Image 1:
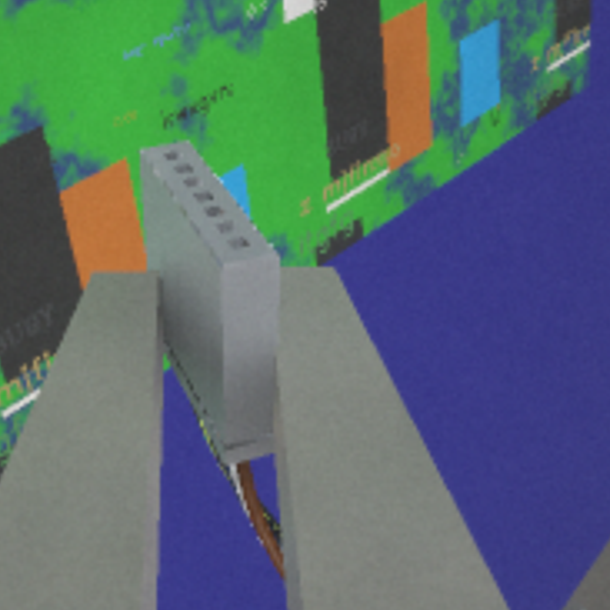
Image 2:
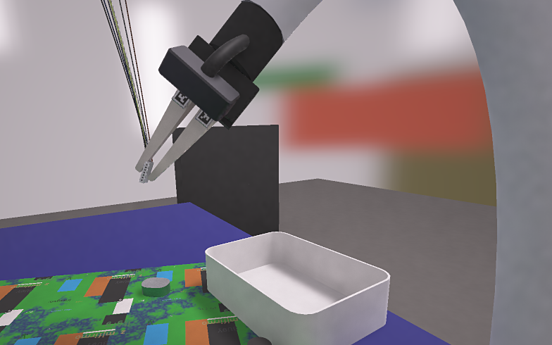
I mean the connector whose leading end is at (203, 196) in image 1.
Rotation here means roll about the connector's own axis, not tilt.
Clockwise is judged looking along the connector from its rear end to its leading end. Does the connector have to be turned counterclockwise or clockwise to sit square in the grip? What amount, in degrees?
Counterclockwise, 20°
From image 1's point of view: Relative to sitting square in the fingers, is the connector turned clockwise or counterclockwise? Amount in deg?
Counterclockwise, 20°
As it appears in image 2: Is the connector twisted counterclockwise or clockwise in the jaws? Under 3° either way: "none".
Counterclockwise
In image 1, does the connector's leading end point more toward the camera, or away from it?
Toward
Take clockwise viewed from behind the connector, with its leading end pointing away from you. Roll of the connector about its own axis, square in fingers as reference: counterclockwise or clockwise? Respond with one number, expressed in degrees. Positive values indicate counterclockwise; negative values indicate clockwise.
-20
